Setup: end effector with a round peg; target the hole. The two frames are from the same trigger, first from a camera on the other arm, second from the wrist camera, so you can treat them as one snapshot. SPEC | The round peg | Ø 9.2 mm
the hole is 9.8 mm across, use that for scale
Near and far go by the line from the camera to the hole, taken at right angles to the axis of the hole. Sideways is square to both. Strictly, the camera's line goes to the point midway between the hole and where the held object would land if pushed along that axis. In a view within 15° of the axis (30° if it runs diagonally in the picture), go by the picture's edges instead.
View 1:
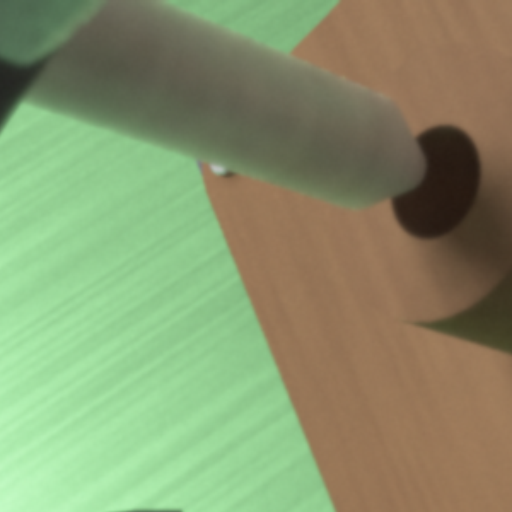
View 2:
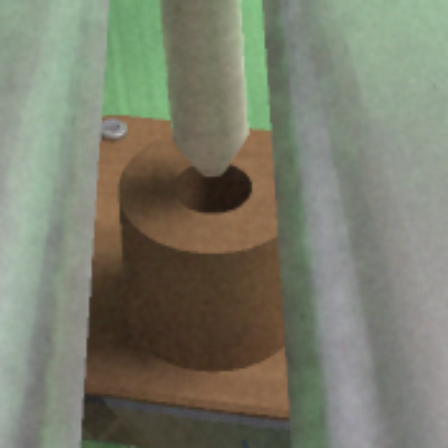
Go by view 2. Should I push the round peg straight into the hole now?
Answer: Not yet. Swing the round peg's tail end 3 degrees right, pivoting on its leading end. Then guide it straight in.
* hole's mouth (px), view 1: [434, 182]
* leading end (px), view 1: [408, 168]
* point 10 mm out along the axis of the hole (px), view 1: [350, 145]
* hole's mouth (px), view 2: [213, 187]
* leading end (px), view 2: [212, 167]
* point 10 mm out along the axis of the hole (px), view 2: [212, 125]
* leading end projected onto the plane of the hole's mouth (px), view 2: [212, 188]
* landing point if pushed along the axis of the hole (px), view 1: [436, 180]

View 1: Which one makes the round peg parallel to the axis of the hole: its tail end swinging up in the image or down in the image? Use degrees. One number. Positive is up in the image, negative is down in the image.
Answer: 2

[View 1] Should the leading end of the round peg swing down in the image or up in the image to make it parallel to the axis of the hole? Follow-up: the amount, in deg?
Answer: 2 degrees down
